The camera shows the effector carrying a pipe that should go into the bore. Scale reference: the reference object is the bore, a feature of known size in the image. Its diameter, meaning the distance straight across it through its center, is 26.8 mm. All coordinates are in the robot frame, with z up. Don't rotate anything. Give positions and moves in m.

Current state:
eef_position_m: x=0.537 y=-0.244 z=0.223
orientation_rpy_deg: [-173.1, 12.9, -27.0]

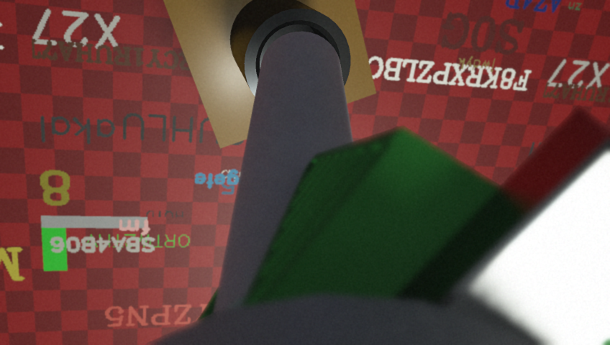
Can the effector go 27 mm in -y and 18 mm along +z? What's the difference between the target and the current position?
x=0.000 y=-0.027 z=0.018
